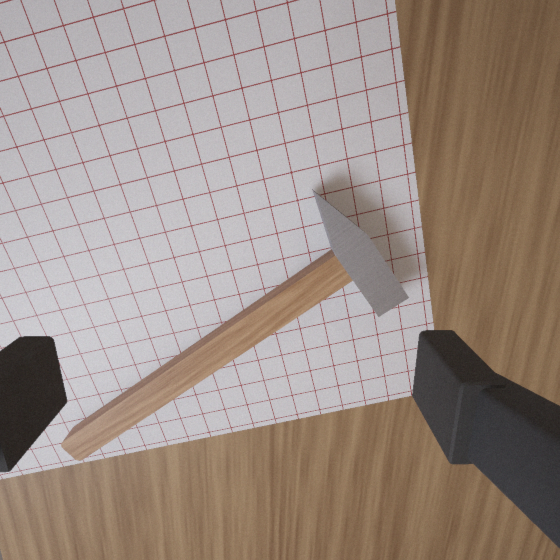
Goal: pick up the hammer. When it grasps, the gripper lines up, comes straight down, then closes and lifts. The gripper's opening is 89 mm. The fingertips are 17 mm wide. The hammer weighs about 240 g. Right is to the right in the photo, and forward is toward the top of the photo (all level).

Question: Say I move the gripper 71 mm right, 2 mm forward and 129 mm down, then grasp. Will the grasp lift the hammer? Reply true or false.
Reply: true

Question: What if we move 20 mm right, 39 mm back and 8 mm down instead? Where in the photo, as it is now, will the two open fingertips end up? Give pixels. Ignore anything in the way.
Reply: (166, 466) and (458, 461)

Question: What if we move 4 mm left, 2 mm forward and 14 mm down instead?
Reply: (74, 338) and (386, 333)

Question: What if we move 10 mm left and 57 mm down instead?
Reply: (112, 291) and (338, 288)

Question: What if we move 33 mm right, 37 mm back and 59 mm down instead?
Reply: (227, 370) and (435, 366)

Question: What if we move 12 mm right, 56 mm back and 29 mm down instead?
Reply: (163, 460) and (404, 456)

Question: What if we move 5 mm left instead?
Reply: (42, 370) and (395, 365)

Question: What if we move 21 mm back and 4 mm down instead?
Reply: (83, 427) and (401, 422)
